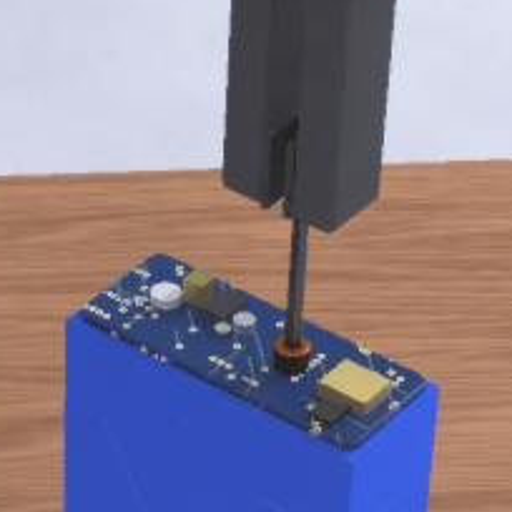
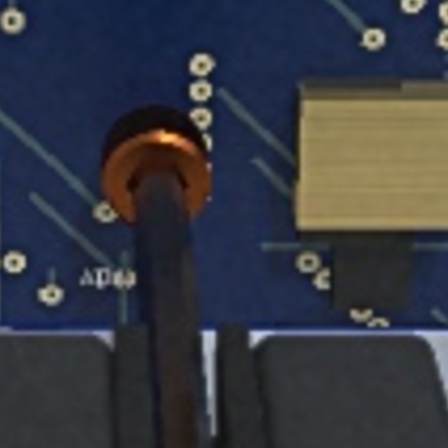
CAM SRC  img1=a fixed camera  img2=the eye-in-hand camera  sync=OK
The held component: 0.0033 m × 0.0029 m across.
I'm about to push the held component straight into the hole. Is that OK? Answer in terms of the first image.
Yes. It's lined up and straight, so push it straight in.
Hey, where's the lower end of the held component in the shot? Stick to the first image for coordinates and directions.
(292, 338)
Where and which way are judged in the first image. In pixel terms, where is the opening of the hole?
(292, 343)
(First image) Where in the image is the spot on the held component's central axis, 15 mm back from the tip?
(297, 271)
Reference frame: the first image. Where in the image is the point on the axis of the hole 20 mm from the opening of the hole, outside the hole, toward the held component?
(298, 254)
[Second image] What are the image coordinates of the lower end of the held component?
(159, 195)
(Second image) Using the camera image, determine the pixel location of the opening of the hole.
(157, 185)
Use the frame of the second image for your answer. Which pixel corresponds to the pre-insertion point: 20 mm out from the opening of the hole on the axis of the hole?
(167, 329)
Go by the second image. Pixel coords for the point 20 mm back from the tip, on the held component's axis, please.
(170, 340)
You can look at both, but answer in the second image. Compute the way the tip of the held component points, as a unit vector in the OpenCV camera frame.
[0.00, -0.36, 0.93]
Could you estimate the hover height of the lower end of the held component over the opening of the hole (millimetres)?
1.3
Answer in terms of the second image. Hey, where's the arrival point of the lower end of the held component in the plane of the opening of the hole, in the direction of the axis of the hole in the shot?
(158, 186)
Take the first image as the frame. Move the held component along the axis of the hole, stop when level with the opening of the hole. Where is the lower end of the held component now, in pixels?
(292, 344)
